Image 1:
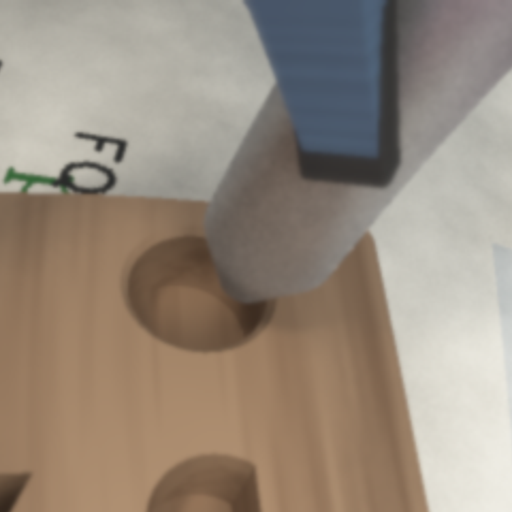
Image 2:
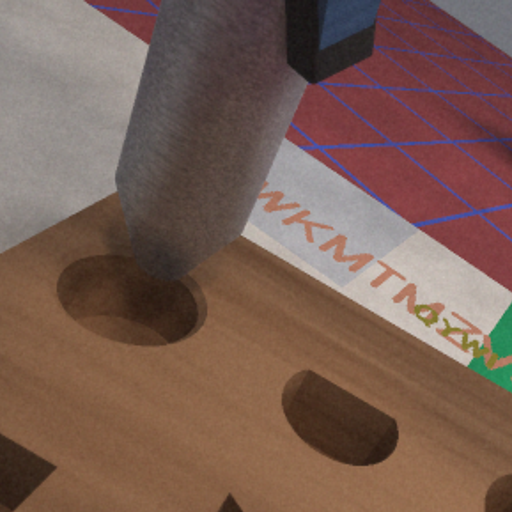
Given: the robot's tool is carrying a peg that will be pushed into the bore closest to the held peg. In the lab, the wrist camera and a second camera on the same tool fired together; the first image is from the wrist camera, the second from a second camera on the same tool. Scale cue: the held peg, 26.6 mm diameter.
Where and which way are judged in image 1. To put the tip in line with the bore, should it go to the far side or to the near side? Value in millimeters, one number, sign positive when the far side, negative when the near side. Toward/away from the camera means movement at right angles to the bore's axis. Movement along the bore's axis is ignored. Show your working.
Image 1: tip at (243, 281), bore at (200, 285)
Image 2: tip at (159, 265), bore at (131, 291)
Let g be the gap along the axis, d the offset away from image 1's camera, and s the offset to the right in image 1
s ≈ 7.9 mm
In image 1 it looks 3.4 mm out along the axis: 0.63 g + 0.78 d - 0.03 s = 3.4
In image 2 it looks 4.4 mm across the axis (right is positive): -0.69 d + 0.72 s = 4.4
Solving: g = 3.5 mm, d = 1.9 mm
Answer: -1.9

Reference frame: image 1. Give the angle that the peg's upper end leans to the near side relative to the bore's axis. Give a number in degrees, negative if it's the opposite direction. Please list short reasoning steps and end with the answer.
If it were straight, the peg would be seen about 40° from end-on
It's seen about 40° from end-on
Its upper end leans 40 - 40 = 0°
Answer: 0

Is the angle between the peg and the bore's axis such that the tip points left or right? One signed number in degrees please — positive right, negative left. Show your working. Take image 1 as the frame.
Tip at (243, 281)
50 mm back along its center line: (358, 110)
If it were straight, that would be at (331, 94)
The difference has a component of 30.7 px right
At about 6.47 px/mm, that's 30.7 / 6.47 = 4.7 mm
Its upper end leans asin(4.7 / 50) = 5° that way, so its tip points left
Answer: -5

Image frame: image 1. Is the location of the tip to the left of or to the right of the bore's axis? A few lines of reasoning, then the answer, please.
Tip at (243, 281), bore at (200, 285)
Gap along the axis ≈ 3.7 mm
Pushed straight in, it lands at (238, 291)
Its miss has a component of 38.2 px right
Scale that way ≈ 4.84 px/mm
Offset = 38.2 / 4.84 = 7.9 mm
Answer: right
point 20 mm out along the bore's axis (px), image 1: (223, 220)
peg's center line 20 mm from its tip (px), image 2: (188, 182)
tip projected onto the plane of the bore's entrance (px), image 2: (156, 278)

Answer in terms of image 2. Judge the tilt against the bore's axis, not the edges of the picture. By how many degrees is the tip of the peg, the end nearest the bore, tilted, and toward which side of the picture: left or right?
5° to the left
